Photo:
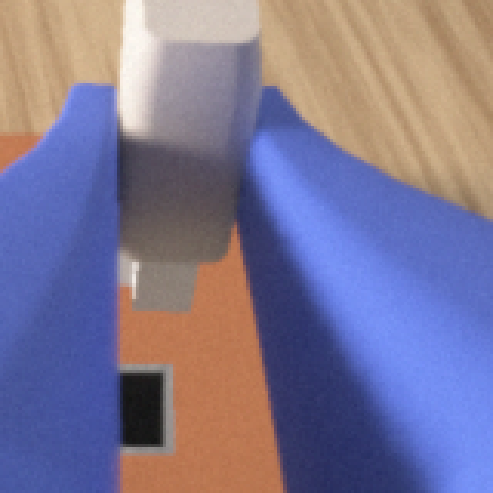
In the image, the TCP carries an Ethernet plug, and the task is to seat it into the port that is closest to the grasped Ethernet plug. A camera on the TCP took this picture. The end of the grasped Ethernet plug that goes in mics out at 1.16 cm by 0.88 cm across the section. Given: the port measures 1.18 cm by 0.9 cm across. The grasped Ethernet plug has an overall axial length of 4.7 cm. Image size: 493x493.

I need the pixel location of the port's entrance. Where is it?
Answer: (139, 408)
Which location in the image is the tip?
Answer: (160, 269)
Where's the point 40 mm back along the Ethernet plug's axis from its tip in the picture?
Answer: (192, 34)
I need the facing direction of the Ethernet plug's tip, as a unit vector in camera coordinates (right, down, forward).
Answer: [-0.02, 0.62, 0.79]
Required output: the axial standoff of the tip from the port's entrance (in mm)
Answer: 31.2 mm
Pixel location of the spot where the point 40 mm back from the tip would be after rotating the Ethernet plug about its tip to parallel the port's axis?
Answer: (181, 8)
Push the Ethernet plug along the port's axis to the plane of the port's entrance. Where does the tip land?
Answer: (148, 409)
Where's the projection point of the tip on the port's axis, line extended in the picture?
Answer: (149, 268)
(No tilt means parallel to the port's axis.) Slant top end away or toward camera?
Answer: away
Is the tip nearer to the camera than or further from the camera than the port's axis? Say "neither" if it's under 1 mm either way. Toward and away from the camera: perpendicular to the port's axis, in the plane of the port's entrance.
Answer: neither
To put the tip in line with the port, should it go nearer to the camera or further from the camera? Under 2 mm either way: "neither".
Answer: neither
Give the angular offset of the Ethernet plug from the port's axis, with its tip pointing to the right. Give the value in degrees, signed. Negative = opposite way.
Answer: -2
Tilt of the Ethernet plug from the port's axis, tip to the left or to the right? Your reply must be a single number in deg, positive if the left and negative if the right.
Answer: 2
